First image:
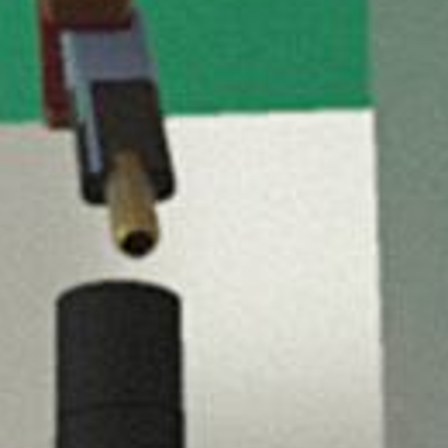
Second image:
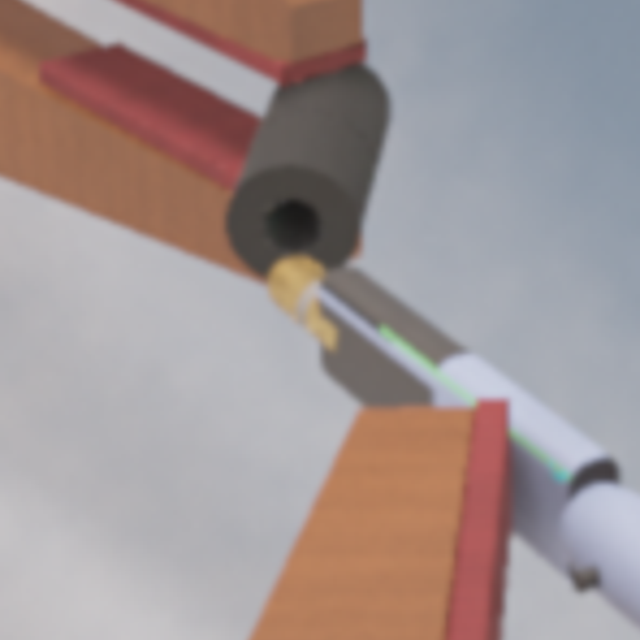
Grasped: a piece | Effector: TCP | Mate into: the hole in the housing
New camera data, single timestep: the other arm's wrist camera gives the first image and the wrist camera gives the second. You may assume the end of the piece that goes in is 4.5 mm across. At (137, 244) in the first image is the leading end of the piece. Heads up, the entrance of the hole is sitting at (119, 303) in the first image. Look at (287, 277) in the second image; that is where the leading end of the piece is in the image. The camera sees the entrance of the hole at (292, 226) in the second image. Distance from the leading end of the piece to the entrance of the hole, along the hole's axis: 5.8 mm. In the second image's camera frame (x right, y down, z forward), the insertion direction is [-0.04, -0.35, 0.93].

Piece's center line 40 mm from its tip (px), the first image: (106, 46)
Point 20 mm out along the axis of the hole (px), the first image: (117, 102)
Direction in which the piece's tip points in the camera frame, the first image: [0.11, 0.51, -0.86]
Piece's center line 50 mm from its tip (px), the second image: (628, 550)
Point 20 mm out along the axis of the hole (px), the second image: (252, 347)
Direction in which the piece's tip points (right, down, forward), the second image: [-0.59, -0.25, 0.77]
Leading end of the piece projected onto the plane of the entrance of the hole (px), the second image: (297, 245)
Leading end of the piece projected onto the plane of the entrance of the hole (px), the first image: (138, 304)
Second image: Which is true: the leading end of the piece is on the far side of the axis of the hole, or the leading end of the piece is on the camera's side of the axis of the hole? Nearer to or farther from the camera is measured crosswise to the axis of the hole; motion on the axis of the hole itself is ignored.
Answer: Far side
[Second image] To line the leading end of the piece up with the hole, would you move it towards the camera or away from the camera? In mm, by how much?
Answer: Towards, 1.5 mm
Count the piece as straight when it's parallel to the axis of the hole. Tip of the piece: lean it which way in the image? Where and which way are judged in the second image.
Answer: Right
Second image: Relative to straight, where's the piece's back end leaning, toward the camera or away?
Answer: It's leaning toward the camera.
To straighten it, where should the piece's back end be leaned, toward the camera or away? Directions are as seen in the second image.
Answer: It should be leaned away from the camera.
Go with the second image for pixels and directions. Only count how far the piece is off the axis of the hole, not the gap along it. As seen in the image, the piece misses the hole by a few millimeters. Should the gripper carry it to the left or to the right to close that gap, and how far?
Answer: To the left, 0.9 mm
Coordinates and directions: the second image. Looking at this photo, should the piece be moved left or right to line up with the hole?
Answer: It should be moved left.
